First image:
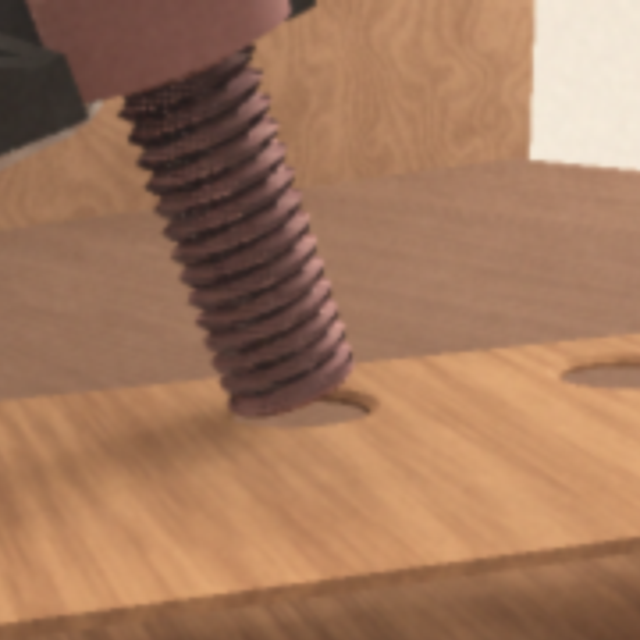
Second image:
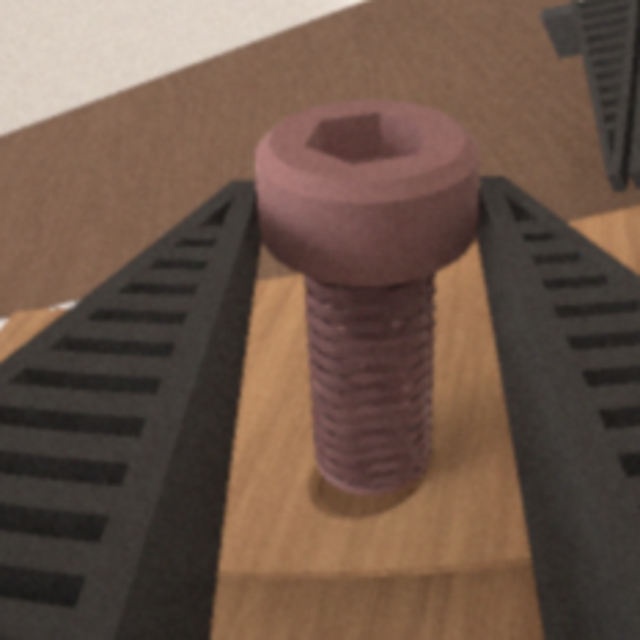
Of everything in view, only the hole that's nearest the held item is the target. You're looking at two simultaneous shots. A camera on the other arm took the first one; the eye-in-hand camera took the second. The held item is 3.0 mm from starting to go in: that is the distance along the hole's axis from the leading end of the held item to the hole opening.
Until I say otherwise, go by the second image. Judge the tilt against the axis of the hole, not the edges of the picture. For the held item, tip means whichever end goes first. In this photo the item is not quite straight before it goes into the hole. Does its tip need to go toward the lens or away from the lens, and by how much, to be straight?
Toward the lens, 7°
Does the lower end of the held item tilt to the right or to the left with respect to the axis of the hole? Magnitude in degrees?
17 deg left
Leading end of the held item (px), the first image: [292, 387]
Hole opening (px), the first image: [300, 406]
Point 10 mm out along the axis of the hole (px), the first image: [297, 336]
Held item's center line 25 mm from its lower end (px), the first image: [233, 218]
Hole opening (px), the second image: [372, 470]
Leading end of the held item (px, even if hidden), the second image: [373, 457]
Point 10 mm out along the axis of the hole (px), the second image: [352, 431]
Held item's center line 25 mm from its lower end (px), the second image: [371, 345]
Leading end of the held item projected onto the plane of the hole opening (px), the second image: [378, 469]
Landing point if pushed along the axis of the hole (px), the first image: [292, 408]
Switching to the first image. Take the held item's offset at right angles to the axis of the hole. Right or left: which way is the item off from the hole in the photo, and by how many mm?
Left, 1 mm
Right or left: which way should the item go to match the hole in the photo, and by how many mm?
Right, 1 mm
